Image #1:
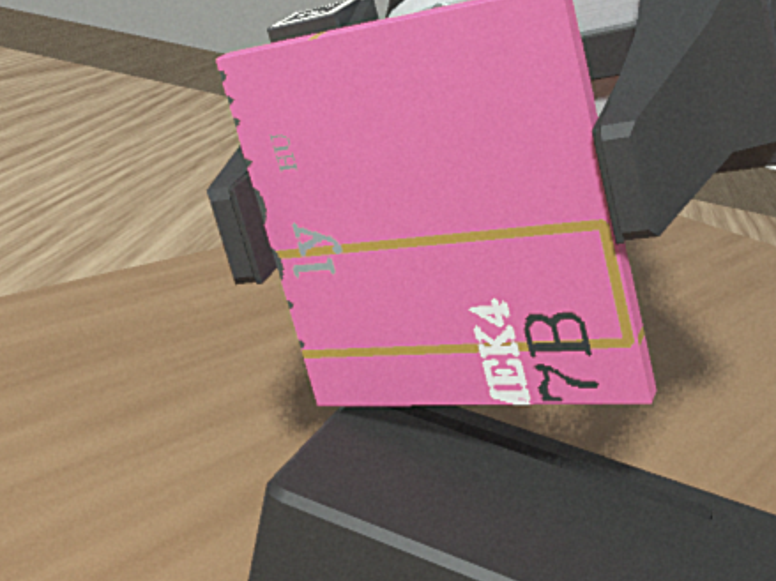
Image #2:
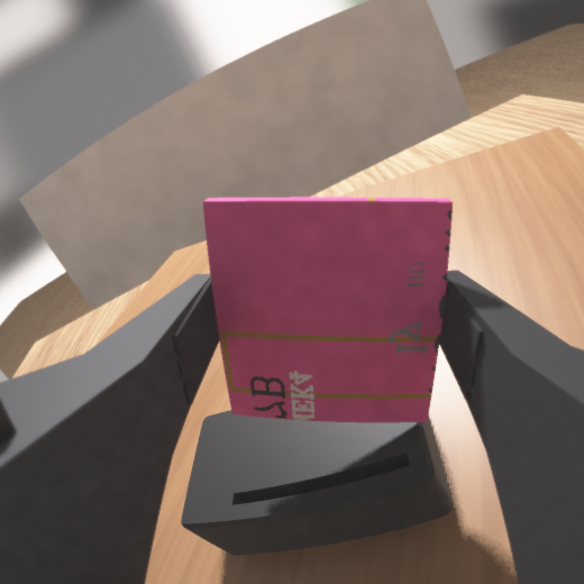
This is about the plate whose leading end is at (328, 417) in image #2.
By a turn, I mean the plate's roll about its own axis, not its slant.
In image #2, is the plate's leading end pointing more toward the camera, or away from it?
away
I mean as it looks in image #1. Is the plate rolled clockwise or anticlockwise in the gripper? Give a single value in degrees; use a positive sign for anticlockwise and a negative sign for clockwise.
-5
